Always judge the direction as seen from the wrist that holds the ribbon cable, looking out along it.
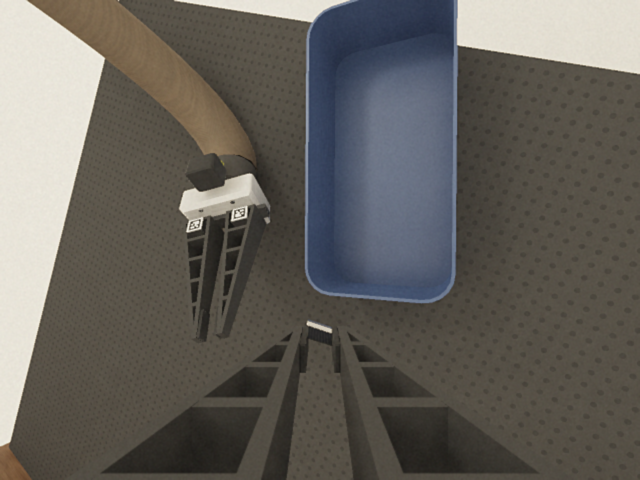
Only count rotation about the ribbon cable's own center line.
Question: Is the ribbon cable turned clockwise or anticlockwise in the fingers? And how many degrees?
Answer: Clockwise, 18 degrees

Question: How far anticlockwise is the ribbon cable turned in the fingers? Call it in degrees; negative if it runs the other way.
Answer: -18
